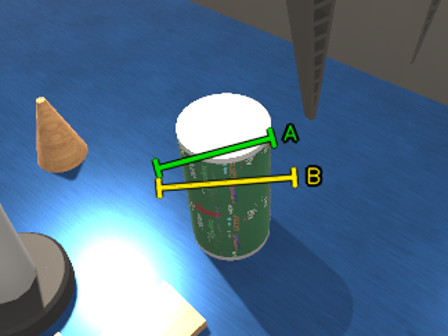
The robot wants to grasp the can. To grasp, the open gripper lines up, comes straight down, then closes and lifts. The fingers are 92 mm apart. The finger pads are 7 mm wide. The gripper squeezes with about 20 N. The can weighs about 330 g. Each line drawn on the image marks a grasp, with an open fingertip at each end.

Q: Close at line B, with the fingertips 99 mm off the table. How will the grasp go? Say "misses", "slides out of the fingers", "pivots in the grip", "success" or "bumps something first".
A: slides out of the fingers
